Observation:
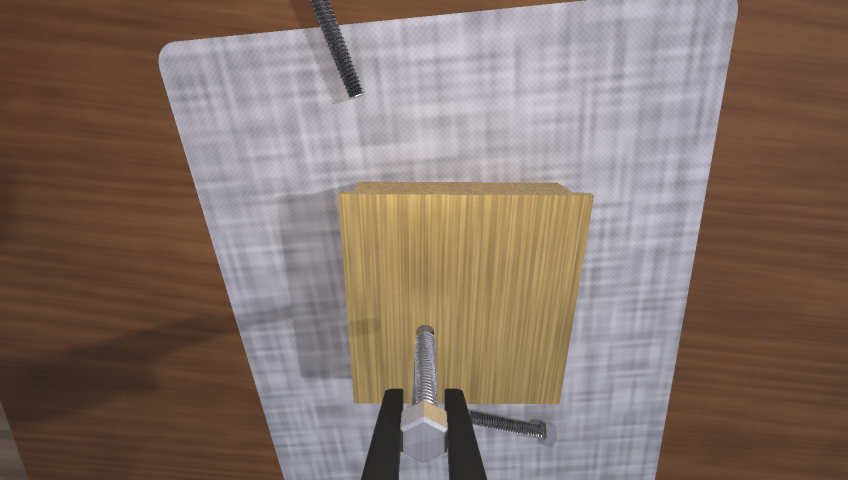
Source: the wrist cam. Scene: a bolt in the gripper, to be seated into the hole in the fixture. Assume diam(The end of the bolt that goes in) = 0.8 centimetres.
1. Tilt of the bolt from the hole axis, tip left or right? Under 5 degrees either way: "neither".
neither
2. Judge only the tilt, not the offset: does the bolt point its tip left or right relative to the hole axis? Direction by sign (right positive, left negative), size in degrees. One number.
0.5
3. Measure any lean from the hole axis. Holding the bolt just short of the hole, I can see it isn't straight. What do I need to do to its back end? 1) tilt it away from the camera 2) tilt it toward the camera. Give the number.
1
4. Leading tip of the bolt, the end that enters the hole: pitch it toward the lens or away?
Toward the lens
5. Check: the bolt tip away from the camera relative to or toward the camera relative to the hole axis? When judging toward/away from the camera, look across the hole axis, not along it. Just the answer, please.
Toward
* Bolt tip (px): (425, 339)
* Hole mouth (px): (425, 332)
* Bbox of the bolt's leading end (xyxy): [416, 331, 434, 348]
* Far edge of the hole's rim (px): (425, 340)
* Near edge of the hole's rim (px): (425, 324)
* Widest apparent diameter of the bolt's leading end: 19 px
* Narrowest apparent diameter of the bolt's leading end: 17 px
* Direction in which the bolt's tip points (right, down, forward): [0.01, -0.23, 0.97]
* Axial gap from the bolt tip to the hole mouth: 21 mm
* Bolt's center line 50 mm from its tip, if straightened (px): (425, 445)
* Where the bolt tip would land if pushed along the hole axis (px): (425, 312)
